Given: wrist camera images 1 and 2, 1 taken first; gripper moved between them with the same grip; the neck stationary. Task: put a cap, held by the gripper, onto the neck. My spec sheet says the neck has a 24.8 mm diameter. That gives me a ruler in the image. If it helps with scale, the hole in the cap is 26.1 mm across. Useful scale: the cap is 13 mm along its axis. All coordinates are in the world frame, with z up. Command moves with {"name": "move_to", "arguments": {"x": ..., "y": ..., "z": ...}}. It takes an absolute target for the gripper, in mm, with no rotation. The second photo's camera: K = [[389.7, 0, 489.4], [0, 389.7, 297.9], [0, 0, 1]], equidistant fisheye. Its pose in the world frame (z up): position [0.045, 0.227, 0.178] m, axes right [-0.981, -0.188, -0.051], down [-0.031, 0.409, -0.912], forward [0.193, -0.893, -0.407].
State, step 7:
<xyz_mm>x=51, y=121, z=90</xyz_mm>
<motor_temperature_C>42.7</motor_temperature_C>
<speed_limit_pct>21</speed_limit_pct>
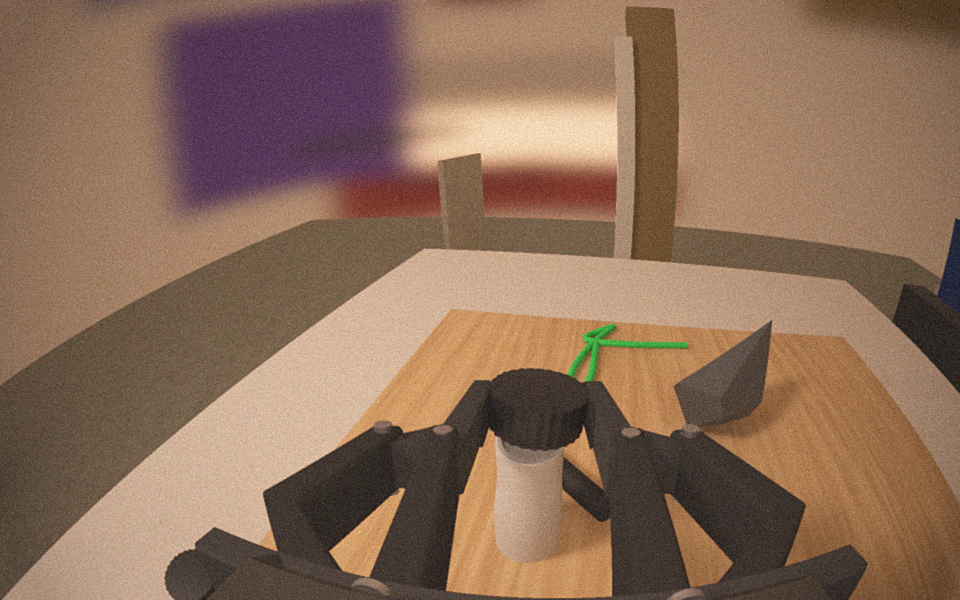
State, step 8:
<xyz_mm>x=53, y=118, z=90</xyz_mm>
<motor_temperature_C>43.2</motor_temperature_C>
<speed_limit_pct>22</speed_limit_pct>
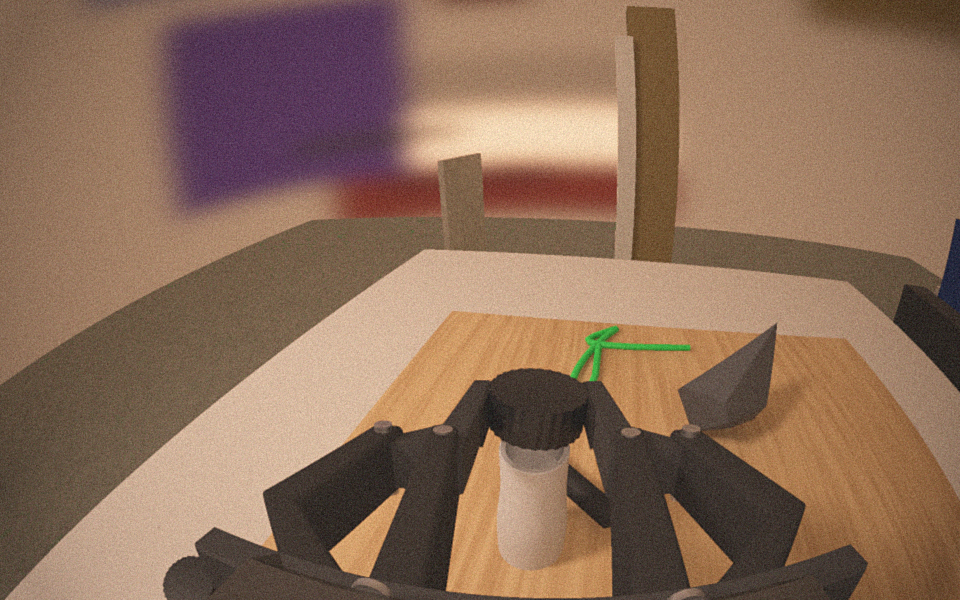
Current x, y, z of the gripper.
x=53, y=118, z=90

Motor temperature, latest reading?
43.2 C

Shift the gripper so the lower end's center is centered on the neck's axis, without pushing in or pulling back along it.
{"name": "move_to", "arguments": {"x": 53, "y": 119, "z": 90}}

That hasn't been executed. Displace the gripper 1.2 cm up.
{"name": "move_to", "arguments": {"x": 53, "y": 118, "z": 102}}
